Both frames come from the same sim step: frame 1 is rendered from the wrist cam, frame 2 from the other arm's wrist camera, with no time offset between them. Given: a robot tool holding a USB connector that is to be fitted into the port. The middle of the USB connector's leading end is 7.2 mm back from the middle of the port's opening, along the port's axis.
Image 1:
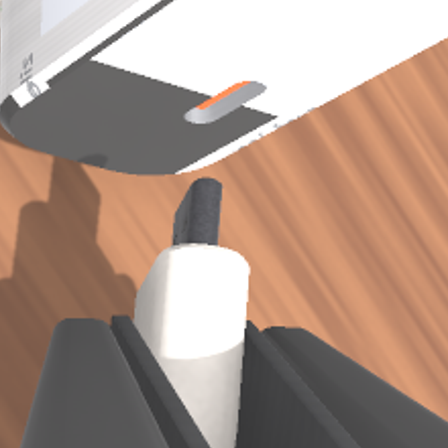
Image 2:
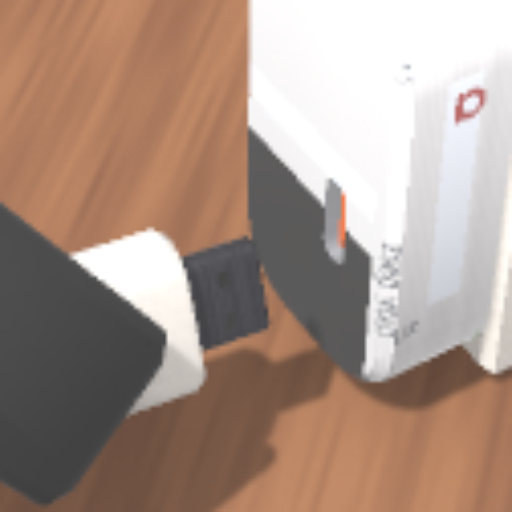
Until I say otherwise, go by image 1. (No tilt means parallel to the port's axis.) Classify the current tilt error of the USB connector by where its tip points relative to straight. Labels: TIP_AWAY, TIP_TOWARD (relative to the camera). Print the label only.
TIP_AWAY

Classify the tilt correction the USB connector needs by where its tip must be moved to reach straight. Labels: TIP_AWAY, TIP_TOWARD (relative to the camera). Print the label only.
TIP_TOWARD

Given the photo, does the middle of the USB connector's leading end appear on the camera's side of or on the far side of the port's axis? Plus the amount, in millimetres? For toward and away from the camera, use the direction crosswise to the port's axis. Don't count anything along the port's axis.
Far side, 2.5 mm

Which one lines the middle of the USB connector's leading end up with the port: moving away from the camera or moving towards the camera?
Towards

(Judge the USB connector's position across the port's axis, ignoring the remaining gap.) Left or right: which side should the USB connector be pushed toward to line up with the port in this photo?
right

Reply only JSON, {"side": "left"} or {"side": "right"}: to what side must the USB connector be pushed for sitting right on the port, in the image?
{"side": "right"}

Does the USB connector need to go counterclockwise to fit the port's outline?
No

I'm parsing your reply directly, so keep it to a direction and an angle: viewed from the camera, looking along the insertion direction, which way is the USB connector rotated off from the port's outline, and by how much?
counterclockwise 24°

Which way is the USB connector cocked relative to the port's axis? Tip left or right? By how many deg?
Right, 4°
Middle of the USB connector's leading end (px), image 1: [198, 198]
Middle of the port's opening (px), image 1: [224, 102]
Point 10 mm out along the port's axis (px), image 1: [224, 218]
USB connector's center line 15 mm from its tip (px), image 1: [183, 369]
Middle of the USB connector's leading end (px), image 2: [258, 282]
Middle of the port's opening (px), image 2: [334, 221]
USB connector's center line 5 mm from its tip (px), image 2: [202, 301]
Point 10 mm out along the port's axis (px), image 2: [229, 267]
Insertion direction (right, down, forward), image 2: [0.85, -0.36, 0.39]
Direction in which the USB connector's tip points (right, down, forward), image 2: [0.90, -0.29, 0.33]
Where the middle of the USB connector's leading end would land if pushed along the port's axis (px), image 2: [332, 249]
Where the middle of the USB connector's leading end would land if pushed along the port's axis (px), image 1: [198, 117]
